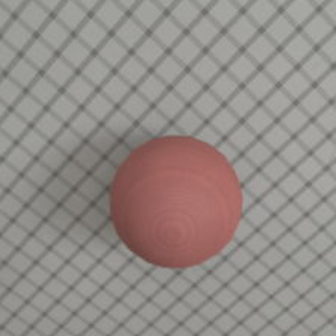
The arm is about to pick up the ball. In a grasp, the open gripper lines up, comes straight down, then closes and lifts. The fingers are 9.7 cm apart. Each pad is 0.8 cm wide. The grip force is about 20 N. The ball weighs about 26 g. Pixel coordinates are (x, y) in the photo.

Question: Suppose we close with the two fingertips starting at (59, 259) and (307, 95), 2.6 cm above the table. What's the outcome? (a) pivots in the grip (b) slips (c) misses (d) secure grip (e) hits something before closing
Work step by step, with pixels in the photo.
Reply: Way in: clear.
The fingers overlap it by 1.8 cm from their tips.
Width at the pads: 4.1 cm
Once gripped, the pads press on it about 15° from head-on.
Weight: about 26 g
Center of mass: (176, 201), 0.7 cm horizontally from the middle of where it's gripped
The pads can hold that.
Answer: d
